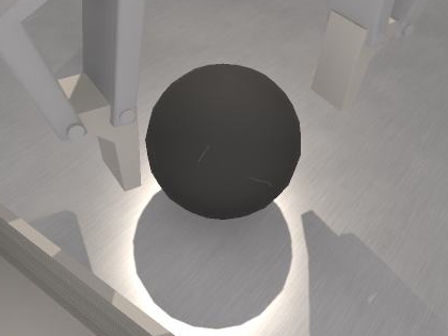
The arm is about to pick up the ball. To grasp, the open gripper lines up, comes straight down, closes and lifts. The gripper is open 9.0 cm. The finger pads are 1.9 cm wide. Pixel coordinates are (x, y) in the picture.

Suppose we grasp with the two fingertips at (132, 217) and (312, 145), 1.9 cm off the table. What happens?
It's held firmly, and lifts cleanly.
